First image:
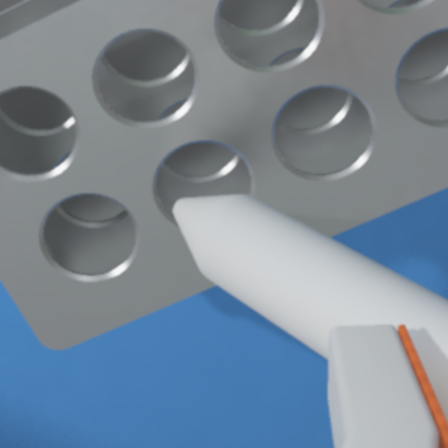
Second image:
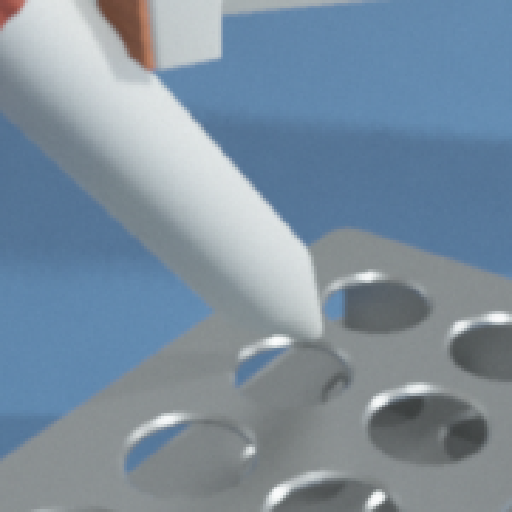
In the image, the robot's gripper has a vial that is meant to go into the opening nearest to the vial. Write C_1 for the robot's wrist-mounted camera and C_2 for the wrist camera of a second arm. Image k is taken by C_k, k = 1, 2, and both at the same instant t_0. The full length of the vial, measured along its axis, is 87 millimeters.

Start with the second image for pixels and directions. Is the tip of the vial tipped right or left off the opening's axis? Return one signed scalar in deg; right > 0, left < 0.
28

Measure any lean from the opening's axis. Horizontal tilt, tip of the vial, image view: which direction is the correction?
Left

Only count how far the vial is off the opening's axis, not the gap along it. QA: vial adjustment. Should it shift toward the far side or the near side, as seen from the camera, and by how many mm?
Near side, 3.8 mm

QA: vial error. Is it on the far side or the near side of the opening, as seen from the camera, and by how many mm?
Far side, 3.8 mm

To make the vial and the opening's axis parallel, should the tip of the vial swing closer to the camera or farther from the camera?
Closer

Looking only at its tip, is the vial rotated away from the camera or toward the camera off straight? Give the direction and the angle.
Away from the camera, 21°
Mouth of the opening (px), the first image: (204, 187)
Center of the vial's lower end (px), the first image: (181, 208)
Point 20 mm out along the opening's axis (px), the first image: (211, 240)
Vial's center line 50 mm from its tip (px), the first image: (374, 323)
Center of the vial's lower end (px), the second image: (311, 331)
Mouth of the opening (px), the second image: (292, 371)
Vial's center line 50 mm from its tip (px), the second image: (130, 144)
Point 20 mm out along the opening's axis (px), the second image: (287, 268)
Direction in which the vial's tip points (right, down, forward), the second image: [0.38, 0.43, 0.82]
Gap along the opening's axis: 5.4 mm
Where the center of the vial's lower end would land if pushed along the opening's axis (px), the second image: (312, 357)
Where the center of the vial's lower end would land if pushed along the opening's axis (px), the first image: (180, 194)

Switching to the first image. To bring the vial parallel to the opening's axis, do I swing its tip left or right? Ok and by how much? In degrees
Right, 35 deg

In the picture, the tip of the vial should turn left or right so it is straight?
right

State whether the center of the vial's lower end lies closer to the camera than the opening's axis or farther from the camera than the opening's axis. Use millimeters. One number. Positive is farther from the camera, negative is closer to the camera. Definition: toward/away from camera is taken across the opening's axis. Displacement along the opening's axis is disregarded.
1.2

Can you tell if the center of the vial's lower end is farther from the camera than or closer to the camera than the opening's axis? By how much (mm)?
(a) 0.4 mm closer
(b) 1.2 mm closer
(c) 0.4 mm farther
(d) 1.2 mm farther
d

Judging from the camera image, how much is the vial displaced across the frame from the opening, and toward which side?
5.0 mm toward the left

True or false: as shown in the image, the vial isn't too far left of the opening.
False
